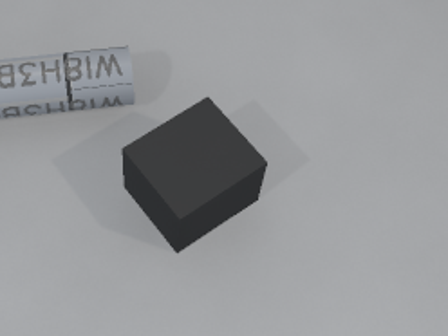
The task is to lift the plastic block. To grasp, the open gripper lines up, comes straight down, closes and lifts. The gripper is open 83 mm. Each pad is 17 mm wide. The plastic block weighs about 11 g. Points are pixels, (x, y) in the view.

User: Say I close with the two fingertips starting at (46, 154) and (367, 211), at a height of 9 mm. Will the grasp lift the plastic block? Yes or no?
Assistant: Yes
